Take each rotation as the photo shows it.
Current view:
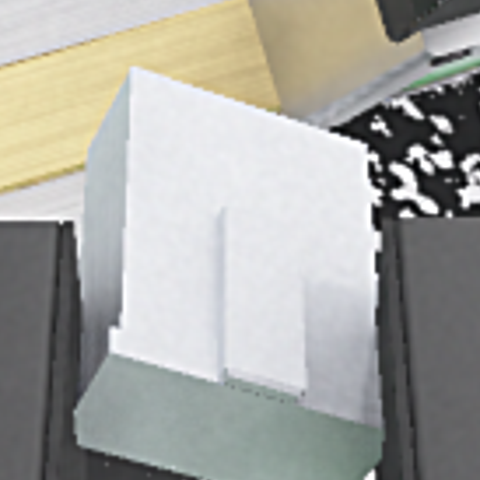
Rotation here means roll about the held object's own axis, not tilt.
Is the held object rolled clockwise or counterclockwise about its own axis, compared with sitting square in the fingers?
Clockwise
